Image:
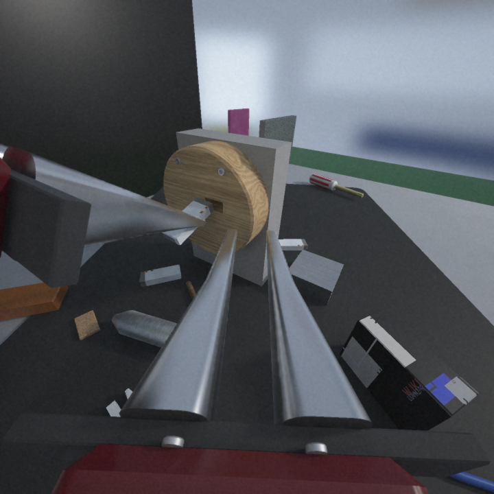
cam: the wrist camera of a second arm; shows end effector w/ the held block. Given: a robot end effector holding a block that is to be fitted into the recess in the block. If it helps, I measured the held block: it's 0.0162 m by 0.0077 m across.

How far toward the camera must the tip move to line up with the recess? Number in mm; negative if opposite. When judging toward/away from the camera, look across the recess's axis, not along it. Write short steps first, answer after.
Tip at [206, 203], recess at [214, 205]
Gap along the axis ≈ 2.0 mm
Pushed straight in, it lands at [207, 202]
Its miss has a component of 3.9 px away from the camera
Scale that way ≈ 0.83 px/mm
Offset = 3.9 / 0.83 = 4.7 mm
=> 4.7
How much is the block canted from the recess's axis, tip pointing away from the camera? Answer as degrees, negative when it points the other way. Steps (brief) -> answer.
Tip at [206, 203]
30 mm back along its center line: [181, 226]
If it were straight, that would be at [179, 217]
The difference has a component of 5.0 px away from the camera
At about 0.78 px/mm, that's 5.0 / 0.78 = 6.4 mm
Its rear end leans asin(6.4 / 30) = 12° that way, so its tip points toward the camera
=> -12
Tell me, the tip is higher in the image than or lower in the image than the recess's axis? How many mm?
higher, 4.6 mm
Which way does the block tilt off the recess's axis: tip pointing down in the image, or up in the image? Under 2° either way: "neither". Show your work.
Tip at [206, 203]
30 mm back along its center line: [181, 226]
If it were straight, that would be at [179, 217]
The difference has a component of 9.1 px down in the image
At about 1.37 px/mm, that's 9.1 / 1.37 = 6.6 mm
Its rear end leans asin(6.6 / 30) = 13° that way, so its tip points up in the image
=> up
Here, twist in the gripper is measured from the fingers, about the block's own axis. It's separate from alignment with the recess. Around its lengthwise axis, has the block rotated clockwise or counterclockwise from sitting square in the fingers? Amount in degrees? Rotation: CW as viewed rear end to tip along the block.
clockwise, 3°
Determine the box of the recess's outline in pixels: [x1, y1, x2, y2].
[204, 197, 223, 213]
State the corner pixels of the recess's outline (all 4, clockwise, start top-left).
[204, 197], [222, 202], [223, 213], [205, 207]
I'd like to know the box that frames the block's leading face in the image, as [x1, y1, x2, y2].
[198, 197, 213, 208]
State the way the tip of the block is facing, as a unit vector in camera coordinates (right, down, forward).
[0.53, -0.70, 0.47]
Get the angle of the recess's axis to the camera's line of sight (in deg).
46°
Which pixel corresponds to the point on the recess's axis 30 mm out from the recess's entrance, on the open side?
[188, 220]
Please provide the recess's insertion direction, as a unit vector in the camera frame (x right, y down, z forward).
[0.51, -0.50, 0.70]
